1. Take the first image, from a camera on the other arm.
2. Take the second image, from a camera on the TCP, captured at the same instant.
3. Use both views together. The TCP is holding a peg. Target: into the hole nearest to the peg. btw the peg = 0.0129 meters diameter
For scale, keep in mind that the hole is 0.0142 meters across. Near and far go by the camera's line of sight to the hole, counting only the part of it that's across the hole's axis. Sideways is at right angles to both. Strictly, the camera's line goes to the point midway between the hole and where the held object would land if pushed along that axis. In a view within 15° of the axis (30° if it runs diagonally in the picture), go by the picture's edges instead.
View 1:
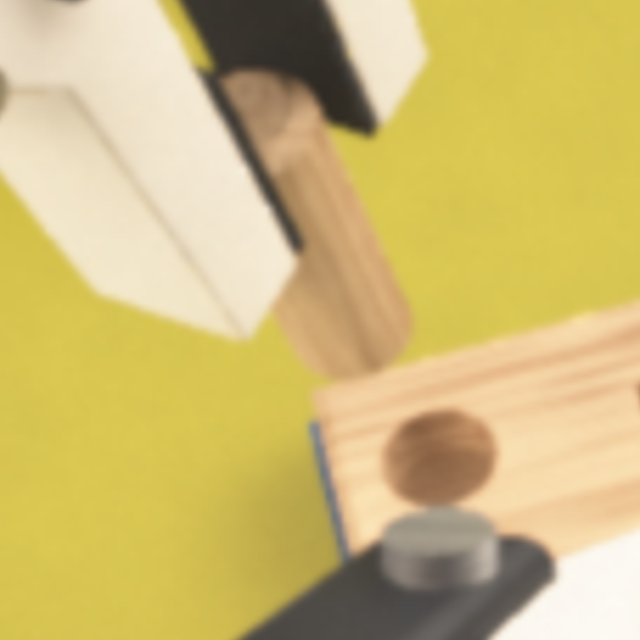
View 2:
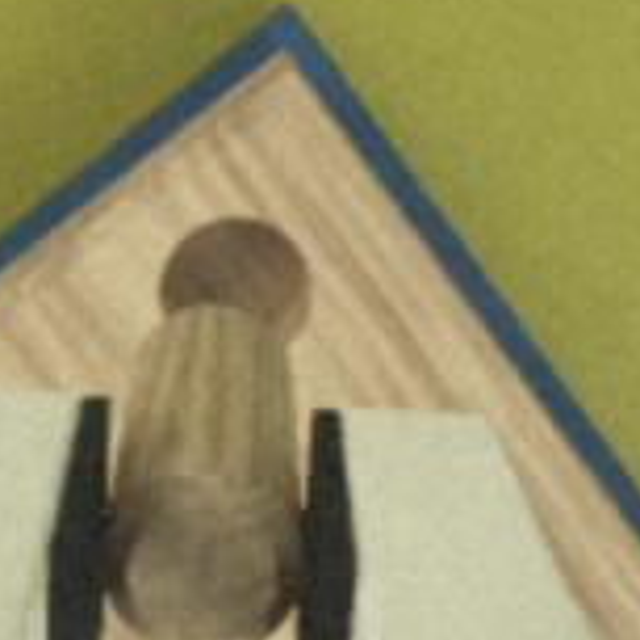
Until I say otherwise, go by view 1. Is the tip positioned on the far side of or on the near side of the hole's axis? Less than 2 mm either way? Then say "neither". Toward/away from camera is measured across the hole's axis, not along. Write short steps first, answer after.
View 1: tip at [357, 338], hole at [439, 457]
View 2: tip at [212, 379], hole at [236, 293]
Let g be the gap along the axis, d the offset away from view 1's camera, and s the offset to the right in view 1
s ≈ -3.1 mm
In view 1 it looks 15.2 mm out along the axis: 0.55 g + 0.84 d + 0.01 s = 15.2
In view 2 it looks 6.3 mm out along the axis: 0.27 g - 0.56 d + 0.78 s = 6.3
Solving: g = 29.6 mm, d = -1.3 mm
So: neither

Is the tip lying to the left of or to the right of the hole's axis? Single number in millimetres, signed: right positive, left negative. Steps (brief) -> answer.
Tip at [357, 338], hole at [439, 457]
Gap along the axis ≈ 29.6 mm
Pushed straight in, it lands at [417, 475]
Its miss has a component of 26.8 px left
Scale that way ≈ 8.54 px/mm
Offset = 26.8 / 8.54 = 3.1 mm
So: -3.1

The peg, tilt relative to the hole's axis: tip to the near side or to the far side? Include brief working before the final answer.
Tip at [357, 338]
30 mm back along its center line: [273, 176]
If it were straight, that would be at [281, 165]
The difference has a component of 7.3 px to the near side
At about 8.04 px/mm, that's 7.3 / 8.04 = 0.9 mm
Its rear end leans asin(0.9 / 30) = 2° that way, so its tip points to the far side
So: far side

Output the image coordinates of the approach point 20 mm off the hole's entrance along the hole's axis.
[401, 368]

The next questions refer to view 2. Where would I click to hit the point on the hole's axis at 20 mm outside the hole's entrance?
[245, 359]

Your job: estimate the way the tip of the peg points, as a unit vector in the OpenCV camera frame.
[0.01, -0.43, 0.90]

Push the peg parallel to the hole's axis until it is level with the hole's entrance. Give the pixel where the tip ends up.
[202, 278]

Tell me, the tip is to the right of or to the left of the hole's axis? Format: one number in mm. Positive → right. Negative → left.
-2.9

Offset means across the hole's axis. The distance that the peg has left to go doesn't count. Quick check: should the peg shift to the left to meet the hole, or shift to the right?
It should shift to the right.
